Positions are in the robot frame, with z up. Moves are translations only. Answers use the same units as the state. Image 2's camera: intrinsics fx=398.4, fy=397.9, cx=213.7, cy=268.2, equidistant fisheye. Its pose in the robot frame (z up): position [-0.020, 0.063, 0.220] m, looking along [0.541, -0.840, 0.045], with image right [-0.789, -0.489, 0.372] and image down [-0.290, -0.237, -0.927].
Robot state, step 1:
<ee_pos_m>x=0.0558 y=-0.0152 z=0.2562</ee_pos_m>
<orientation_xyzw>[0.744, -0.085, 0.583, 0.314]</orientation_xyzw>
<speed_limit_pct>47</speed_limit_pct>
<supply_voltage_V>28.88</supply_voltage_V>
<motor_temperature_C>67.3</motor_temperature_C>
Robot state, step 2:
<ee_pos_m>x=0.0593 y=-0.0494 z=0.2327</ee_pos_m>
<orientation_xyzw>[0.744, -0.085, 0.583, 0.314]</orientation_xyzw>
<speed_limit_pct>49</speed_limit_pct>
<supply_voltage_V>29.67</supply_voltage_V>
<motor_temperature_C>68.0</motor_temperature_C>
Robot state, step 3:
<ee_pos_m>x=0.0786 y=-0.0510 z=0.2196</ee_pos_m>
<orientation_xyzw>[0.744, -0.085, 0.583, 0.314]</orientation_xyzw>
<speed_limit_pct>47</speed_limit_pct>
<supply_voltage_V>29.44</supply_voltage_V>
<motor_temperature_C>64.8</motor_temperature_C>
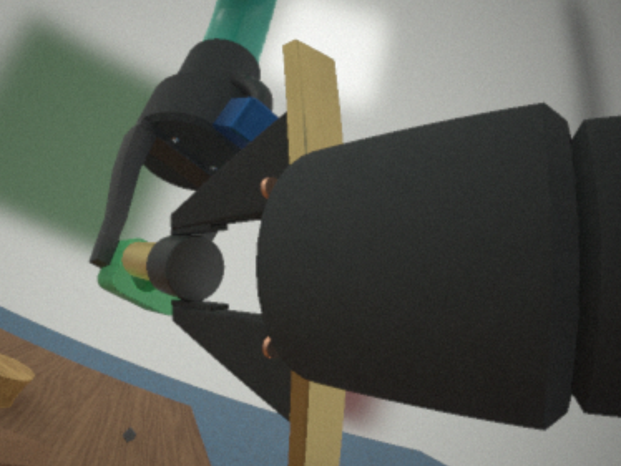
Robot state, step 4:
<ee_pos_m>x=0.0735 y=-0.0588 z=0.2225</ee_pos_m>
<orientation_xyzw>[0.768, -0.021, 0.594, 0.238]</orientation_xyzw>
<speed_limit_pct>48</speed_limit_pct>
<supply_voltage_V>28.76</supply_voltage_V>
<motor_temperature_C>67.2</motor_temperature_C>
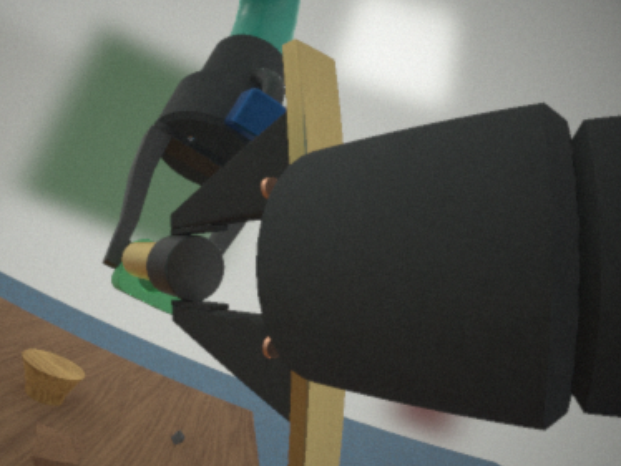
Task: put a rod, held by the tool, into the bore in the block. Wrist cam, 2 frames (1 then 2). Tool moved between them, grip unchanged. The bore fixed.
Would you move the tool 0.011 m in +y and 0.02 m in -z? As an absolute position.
x=0.0735 y=-0.0478 z=0.2025
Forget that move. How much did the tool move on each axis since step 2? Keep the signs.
x=0.0142 y=-0.0094 z=-0.0102
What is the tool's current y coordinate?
-0.0588 m
